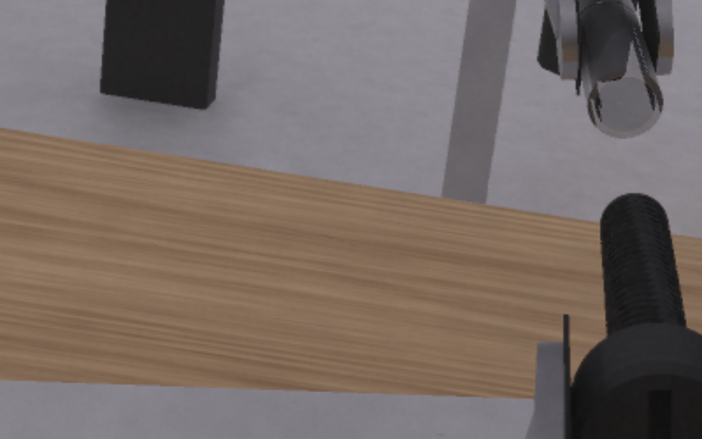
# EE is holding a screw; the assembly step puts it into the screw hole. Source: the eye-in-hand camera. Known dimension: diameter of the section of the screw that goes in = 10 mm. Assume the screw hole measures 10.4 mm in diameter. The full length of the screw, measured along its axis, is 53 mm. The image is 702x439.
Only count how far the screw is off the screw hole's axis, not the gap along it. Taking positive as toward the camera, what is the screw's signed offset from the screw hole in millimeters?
+2.5 mm
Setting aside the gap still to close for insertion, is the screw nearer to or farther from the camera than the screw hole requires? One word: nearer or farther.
nearer
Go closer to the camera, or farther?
Farther.
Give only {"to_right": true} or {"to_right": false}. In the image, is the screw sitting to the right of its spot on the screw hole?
{"to_right": false}
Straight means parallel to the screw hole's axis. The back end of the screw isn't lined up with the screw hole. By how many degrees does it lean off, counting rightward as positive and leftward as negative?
-2.8°
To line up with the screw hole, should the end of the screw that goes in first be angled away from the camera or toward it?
toward
